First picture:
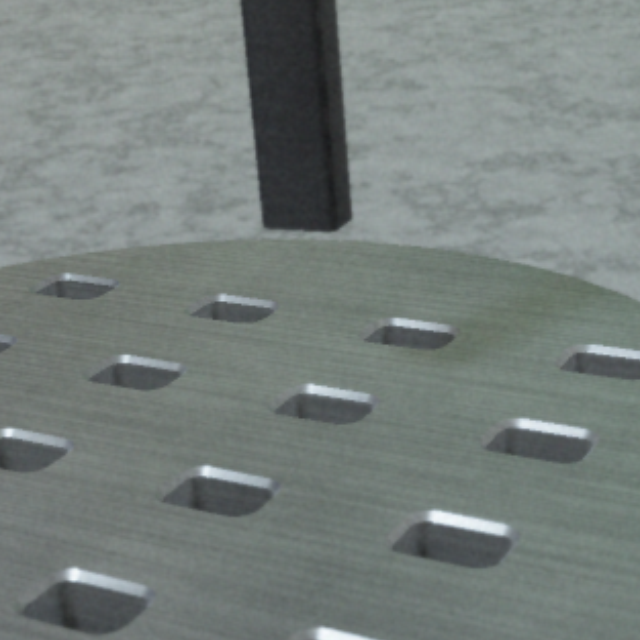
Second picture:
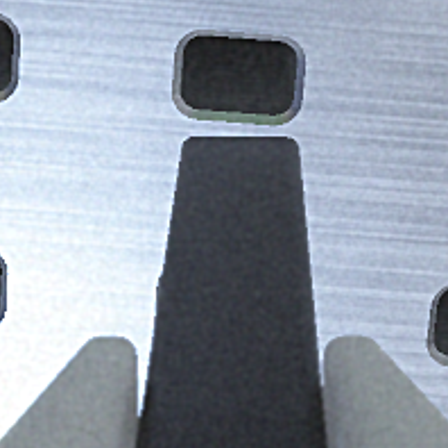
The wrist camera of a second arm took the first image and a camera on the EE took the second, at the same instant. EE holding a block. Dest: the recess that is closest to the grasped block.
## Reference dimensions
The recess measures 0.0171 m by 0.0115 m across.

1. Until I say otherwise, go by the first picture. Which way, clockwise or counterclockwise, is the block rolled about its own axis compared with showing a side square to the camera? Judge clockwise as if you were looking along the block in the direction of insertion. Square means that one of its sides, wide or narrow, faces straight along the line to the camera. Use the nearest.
Clockwise

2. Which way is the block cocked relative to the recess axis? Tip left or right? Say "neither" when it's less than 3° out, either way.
neither

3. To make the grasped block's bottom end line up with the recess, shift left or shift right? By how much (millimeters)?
Right, 0.7 mm

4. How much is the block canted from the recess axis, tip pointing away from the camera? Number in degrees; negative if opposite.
-1

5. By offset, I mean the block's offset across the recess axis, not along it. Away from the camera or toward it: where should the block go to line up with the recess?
Away from it

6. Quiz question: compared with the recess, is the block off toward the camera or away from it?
Toward it
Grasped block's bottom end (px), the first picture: (307, 223)
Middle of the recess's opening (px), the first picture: (323, 403)
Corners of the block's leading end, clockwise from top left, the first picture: (259, 229), (281, 214), (355, 217), (335, 233)
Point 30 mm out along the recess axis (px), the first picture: (313, 248)
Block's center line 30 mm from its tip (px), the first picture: (292, 51)
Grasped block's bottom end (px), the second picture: (240, 170)
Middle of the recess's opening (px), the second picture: (238, 77)
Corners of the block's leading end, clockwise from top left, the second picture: (181, 135), (299, 135), (299, 205), (181, 204)
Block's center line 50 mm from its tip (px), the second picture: (234, 376)
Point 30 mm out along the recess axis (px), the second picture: (241, 147)
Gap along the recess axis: 35.0 mm
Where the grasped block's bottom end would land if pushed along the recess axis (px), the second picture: (237, 85)
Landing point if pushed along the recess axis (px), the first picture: (320, 406)
